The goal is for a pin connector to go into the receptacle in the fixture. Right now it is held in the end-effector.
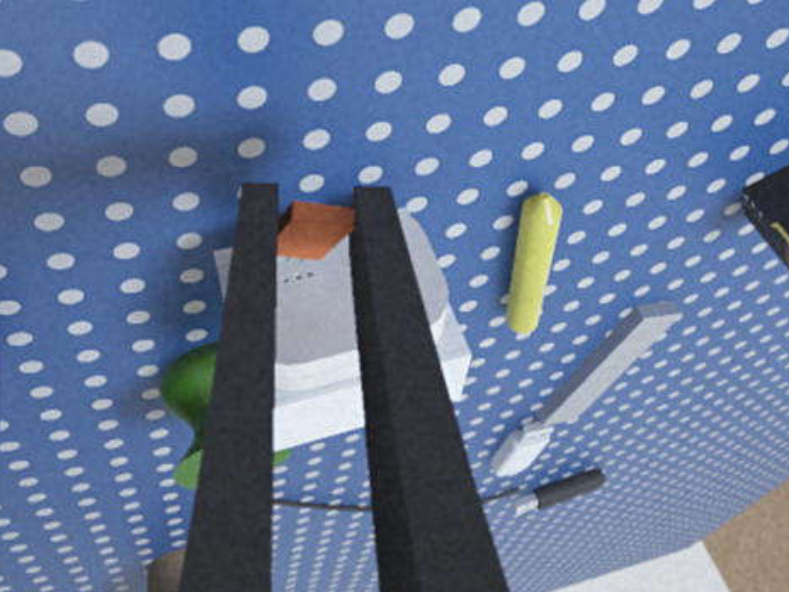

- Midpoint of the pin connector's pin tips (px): (282,259)
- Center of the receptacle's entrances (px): (292,278)
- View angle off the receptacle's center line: 33.0°
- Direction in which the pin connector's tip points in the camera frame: [-0.31, 0.38, 0.87]
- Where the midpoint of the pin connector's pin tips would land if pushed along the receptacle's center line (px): (284,272)
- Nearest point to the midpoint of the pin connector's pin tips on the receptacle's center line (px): (290,265)

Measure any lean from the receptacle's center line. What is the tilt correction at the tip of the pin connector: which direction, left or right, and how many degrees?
Right, 15.8°

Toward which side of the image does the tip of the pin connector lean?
Left

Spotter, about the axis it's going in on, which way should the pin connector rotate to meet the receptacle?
Counterclockwise

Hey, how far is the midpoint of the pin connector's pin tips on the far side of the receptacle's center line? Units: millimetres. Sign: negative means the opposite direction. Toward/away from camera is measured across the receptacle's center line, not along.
1.6

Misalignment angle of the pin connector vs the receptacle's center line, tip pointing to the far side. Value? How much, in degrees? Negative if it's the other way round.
20.3

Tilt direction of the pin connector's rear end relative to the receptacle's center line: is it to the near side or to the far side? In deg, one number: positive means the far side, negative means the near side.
-20.3
